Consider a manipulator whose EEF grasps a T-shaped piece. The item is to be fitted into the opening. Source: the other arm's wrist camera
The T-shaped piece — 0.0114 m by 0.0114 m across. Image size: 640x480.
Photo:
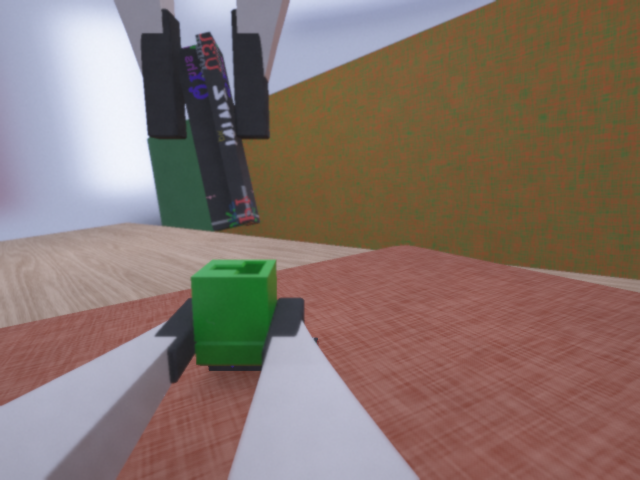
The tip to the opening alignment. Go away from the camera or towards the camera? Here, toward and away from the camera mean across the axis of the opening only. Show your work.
Tip at (235, 226), opening at (237, 267)
Gap along the axis ≈ 10.6 mm
Pushed straight in, it lands at (237, 265)
Its miss has a component of 2.2 px away from the camera
Scale that way ≈ 0.9 px/mm
Offset = 2.2 / 0.9 = 2.4 mm
Answer: Towards
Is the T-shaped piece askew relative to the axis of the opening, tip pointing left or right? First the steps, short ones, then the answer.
Tip at (235, 226)
30 mm back along its center line: (211, 118)
If it were straight, that would be at (231, 110)
The difference has a component of 20.2 px left
At about 3.95 px/mm, that's 20.2 / 3.95 = 5.1 mm
Its rear end leans asin(5.1 / 30) = 10° that way, so its tip points right
Answer: Right
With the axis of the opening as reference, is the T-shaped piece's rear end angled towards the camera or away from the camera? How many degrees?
13 deg away
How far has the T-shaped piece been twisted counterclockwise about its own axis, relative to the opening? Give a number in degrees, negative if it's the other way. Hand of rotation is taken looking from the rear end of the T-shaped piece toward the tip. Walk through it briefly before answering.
Across its tip, its midline runs from (215, 231) to (256, 222)
Matched to the opening, that would run from (215, 231) to (256, 222)
So it's rolled about 0°
Answer: 0
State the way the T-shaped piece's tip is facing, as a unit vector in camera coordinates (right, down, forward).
[0.22, 0.98, -0.01]
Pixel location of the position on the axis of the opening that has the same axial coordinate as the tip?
(235, 228)
